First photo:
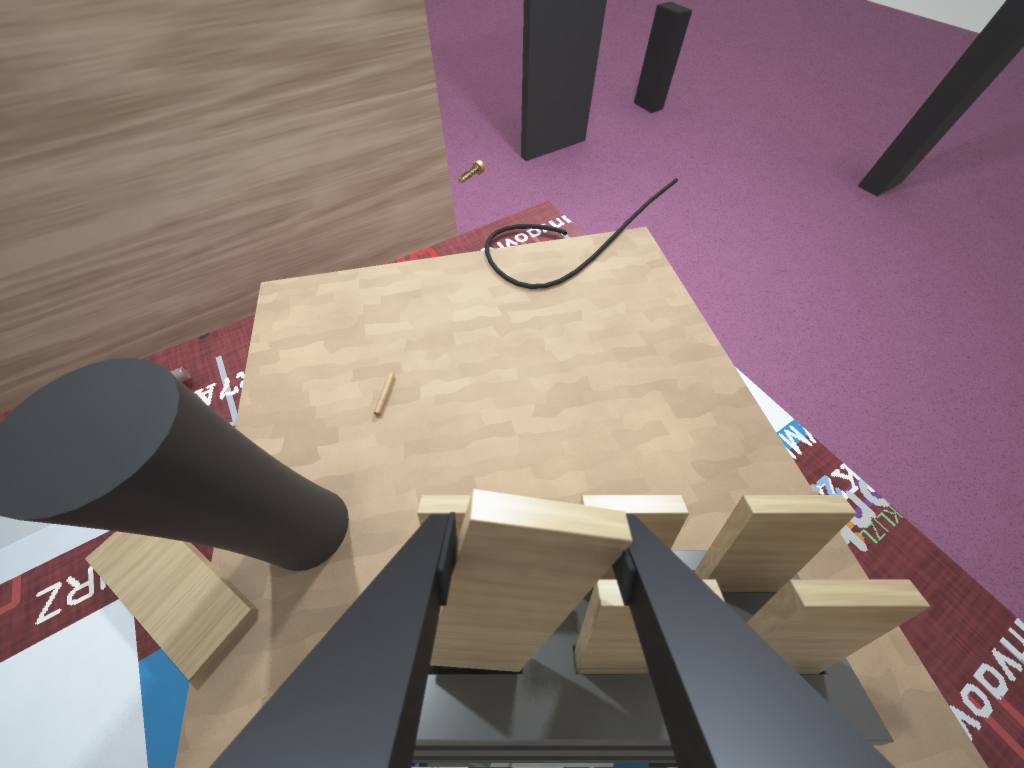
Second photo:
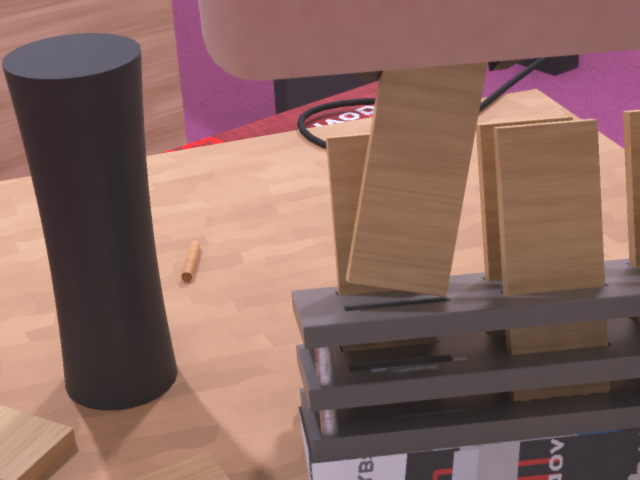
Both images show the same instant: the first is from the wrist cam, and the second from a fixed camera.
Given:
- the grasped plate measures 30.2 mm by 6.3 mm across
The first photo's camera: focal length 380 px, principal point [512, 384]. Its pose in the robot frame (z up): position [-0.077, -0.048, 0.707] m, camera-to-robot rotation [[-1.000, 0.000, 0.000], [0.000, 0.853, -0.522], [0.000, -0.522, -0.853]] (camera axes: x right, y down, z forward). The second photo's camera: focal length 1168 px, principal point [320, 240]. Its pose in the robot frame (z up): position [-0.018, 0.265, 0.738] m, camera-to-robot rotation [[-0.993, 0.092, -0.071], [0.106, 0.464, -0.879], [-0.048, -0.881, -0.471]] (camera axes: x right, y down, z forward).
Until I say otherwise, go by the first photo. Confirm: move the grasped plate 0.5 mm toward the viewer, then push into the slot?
No. That move goes the wrong way. Swing the grasped plate's tail end 13° to the left and 5° away from the viewer, pivoting on its tip. Move the grasped plate 0.5 mm away from the viewer. Then slide it straight in.
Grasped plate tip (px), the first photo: [473, 656]
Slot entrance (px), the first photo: [474, 659]
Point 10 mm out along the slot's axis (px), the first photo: [472, 648]
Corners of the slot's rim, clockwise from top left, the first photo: [428, 646], [521, 646], [522, 673], [424, 673]
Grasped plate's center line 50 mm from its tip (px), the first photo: [509, 591]
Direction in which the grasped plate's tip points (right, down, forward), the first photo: [-0.24, 0.75, 0.62]
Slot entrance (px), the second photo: [396, 303]
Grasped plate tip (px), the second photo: [395, 288]
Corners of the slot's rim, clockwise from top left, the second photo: [343, 306], [445, 296], [449, 301], [346, 311]
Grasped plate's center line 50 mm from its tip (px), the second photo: [423, 124]
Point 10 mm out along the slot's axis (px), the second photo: [394, 271]
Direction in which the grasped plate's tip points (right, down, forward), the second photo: [-0.16, 0.98, 0.13]
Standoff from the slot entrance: 4.8 mm
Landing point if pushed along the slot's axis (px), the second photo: [396, 303]
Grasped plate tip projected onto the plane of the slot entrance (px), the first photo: [474, 661]
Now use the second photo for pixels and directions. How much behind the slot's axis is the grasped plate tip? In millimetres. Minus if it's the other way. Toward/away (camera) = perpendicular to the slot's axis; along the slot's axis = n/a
-0.5
